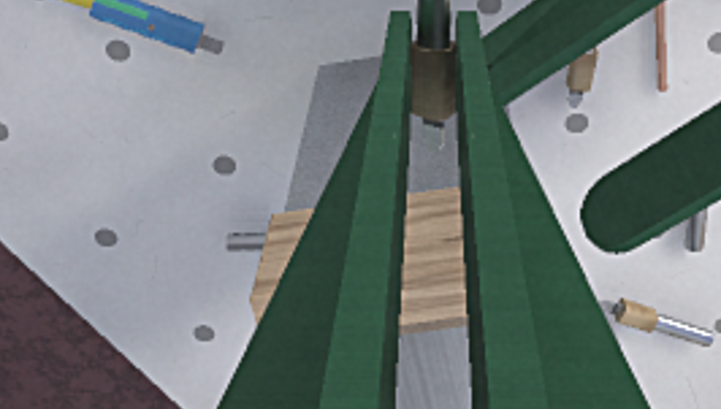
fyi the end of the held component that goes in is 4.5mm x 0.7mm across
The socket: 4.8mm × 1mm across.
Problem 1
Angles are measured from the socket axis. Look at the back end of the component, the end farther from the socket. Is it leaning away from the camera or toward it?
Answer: Away
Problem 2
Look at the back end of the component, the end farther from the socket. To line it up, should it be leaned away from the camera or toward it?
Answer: Toward it
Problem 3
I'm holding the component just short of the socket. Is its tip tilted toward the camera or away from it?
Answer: Toward the camera.
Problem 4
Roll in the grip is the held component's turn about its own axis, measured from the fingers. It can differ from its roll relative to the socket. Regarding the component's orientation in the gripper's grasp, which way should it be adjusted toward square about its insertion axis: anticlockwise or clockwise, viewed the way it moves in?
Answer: Anticlockwise
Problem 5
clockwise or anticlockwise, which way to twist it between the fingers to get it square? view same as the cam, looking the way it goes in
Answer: anticlockwise
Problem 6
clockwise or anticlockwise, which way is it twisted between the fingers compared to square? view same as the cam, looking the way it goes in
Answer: clockwise
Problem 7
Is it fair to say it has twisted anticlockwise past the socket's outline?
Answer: No
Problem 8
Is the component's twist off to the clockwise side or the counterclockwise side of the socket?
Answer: clockwise
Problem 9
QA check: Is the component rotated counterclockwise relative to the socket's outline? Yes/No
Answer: No
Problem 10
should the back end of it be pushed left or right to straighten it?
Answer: left
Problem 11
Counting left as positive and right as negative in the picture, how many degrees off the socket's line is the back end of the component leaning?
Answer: -10°
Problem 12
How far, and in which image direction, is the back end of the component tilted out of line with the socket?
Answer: 10° to the right
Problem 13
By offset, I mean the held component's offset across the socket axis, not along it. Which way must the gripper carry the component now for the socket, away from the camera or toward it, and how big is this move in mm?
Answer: Away from the camera, 2.8 mm.
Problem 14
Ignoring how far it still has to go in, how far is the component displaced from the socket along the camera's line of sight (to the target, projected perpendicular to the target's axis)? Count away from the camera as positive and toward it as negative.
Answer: -2.8 mm
